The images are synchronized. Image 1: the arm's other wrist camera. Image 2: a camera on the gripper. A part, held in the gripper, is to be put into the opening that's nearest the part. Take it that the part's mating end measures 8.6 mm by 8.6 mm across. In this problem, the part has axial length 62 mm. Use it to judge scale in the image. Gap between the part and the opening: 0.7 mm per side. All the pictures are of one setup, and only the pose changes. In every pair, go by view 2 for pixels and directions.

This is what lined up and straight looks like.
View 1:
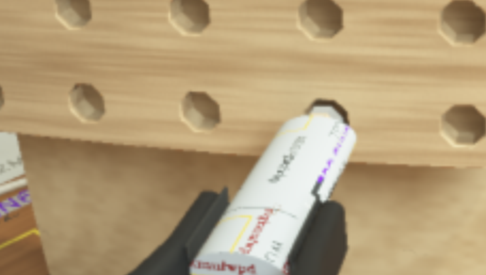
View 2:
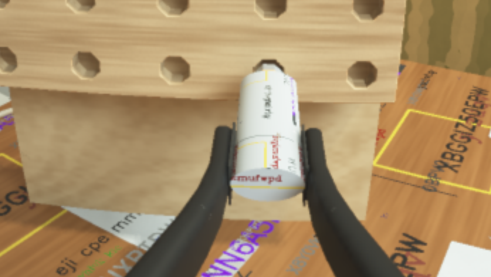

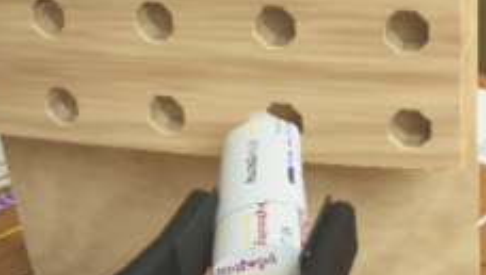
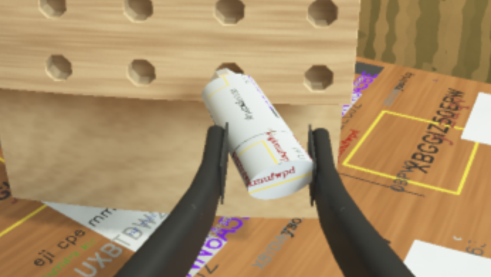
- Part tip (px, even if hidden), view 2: (222, 80)
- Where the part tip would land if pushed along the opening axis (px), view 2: (225, 65)

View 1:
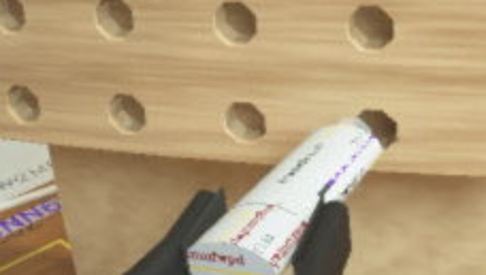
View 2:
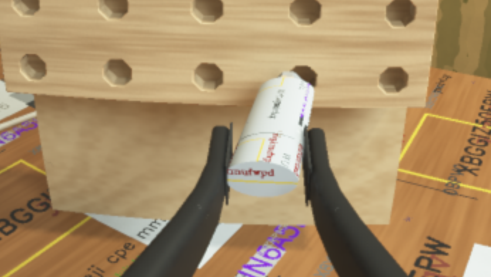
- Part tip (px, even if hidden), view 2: (288, 83)
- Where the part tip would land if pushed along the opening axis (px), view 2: (288, 80)

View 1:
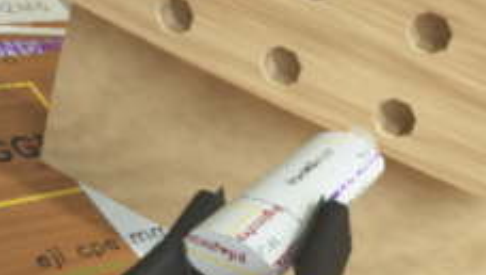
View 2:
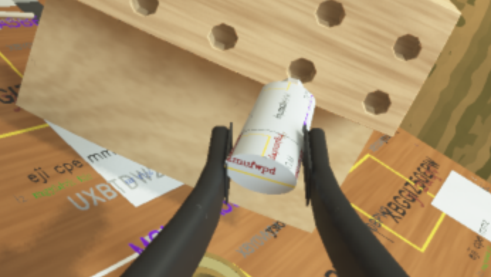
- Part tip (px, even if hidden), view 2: (290, 89)
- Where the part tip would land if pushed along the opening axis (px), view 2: (291, 66)

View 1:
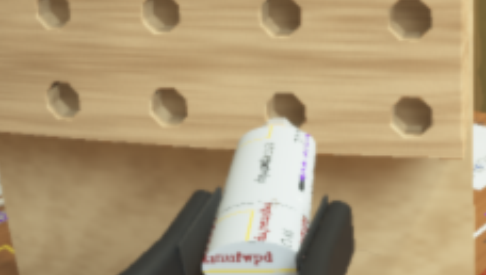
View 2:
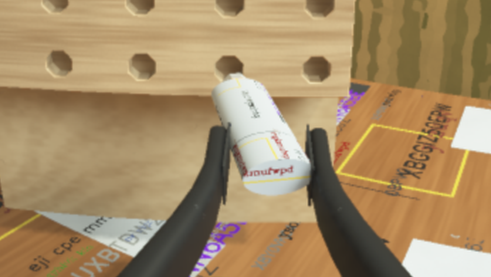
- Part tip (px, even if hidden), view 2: (234, 85)
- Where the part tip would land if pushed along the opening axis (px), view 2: (235, 69)
